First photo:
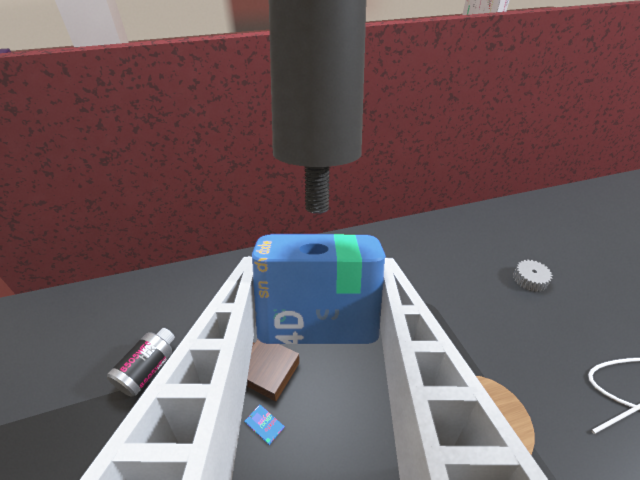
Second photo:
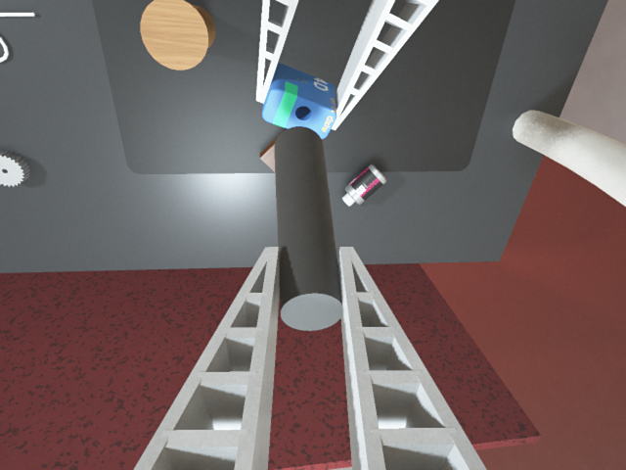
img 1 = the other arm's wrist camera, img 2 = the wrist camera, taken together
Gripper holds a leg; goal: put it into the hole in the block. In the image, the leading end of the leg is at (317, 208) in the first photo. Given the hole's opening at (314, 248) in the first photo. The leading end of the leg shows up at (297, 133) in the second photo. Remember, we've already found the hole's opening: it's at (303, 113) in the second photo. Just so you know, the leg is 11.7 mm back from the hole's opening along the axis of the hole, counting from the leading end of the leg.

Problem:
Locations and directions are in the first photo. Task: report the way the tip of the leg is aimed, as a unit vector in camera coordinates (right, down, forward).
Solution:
[-0.01, 0.87, 0.49]
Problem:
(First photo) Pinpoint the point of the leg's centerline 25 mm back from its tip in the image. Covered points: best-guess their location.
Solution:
(317, 131)
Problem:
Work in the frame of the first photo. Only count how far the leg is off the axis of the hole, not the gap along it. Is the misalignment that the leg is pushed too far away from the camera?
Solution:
Yes
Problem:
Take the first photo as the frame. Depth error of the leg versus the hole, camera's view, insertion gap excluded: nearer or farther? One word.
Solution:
farther
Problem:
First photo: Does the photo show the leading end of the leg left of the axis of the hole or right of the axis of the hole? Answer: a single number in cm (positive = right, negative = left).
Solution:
0.1
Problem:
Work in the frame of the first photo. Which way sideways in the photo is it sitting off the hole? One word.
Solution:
right
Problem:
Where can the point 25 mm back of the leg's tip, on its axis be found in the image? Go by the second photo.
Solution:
(299, 155)
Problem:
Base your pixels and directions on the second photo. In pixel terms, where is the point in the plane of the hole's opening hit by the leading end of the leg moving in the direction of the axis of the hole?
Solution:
(298, 121)
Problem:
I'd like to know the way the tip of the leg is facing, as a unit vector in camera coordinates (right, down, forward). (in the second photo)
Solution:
[-0.07, -0.68, 0.73]
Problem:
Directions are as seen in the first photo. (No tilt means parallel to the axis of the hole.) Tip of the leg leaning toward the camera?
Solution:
No
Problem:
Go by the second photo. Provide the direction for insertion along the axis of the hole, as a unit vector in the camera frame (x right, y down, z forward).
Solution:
[-0.01, -0.77, 0.64]
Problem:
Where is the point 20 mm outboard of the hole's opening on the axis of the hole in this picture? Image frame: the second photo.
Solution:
(303, 133)
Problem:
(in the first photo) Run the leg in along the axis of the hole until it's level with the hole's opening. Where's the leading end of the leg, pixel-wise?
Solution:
(316, 241)
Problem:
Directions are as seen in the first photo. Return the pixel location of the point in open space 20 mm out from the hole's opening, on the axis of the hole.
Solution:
(314, 188)
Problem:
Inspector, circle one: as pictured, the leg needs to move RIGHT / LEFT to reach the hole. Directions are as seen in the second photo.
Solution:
Right
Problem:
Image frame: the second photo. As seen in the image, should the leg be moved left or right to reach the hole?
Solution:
Right
